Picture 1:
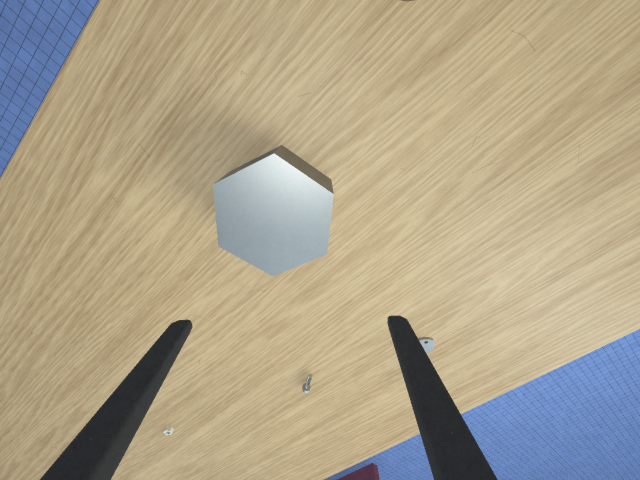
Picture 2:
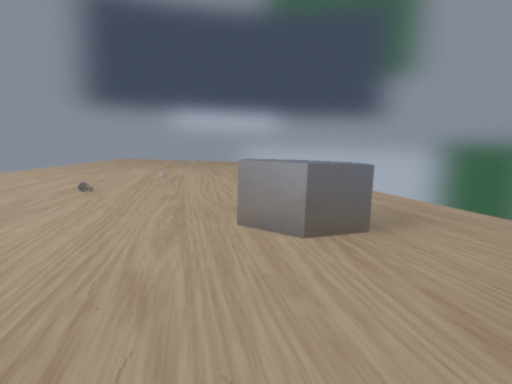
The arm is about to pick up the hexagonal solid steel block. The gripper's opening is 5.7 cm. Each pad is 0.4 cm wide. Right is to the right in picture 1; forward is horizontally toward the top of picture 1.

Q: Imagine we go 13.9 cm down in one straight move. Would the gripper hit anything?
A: Yes.
